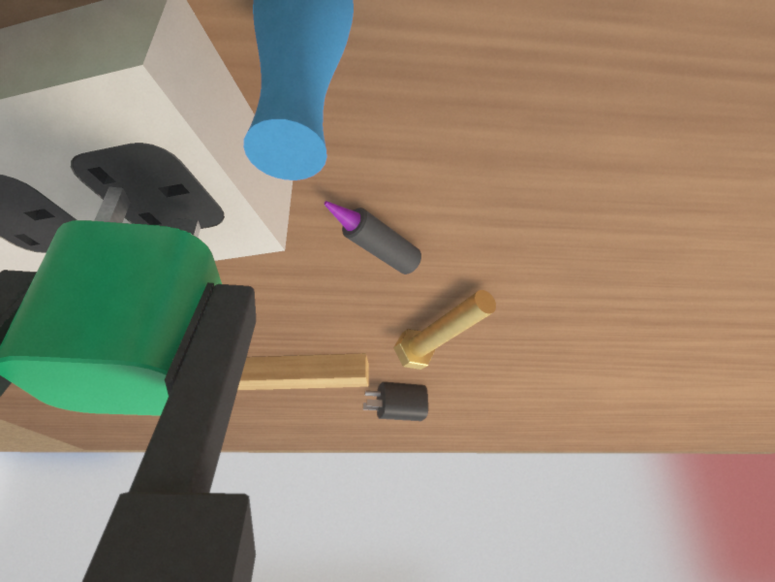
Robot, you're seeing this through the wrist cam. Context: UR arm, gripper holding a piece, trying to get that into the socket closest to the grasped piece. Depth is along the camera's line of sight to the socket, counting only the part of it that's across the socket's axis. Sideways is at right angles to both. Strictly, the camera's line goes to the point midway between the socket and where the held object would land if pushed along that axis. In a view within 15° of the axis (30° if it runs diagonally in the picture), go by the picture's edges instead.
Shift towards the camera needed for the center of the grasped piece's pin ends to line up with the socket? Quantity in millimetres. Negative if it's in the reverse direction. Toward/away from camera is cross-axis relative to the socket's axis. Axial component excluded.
5

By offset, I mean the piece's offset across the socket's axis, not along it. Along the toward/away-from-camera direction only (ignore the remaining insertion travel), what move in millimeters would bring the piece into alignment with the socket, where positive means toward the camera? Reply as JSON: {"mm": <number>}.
{"mm": 5}

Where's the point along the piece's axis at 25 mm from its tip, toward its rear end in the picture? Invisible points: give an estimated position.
(141, 284)

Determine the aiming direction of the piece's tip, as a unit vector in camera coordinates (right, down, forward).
[0.00, -0.85, 0.53]

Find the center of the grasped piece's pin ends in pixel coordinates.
(163, 220)

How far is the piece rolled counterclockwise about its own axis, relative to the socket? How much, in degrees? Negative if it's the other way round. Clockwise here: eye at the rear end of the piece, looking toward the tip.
-20

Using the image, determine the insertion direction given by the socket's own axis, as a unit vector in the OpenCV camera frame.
[-0.01, -0.88, 0.48]

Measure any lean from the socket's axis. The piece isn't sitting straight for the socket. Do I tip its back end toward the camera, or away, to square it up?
Away

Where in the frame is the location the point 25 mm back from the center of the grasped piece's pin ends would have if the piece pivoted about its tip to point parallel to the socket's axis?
(144, 286)

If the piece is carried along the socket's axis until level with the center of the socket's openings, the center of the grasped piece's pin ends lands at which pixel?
(166, 207)

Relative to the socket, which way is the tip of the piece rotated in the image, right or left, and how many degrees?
Right, 2 degrees

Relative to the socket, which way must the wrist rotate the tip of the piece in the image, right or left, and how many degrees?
Left, 2 degrees

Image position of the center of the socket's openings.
(153, 194)

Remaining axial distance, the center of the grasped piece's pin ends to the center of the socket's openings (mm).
5 mm

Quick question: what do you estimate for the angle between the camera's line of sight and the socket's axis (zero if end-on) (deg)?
54
